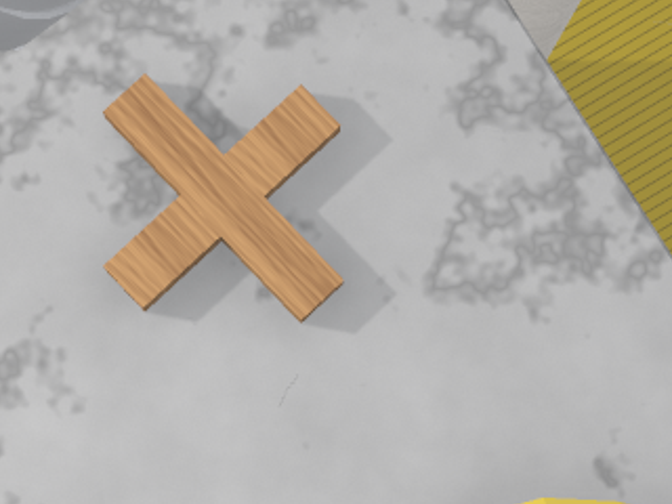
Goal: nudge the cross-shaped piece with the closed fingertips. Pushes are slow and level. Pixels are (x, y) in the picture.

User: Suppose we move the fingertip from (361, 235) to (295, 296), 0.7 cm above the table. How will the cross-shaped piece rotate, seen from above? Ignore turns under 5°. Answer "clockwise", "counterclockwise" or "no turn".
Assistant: clockwise
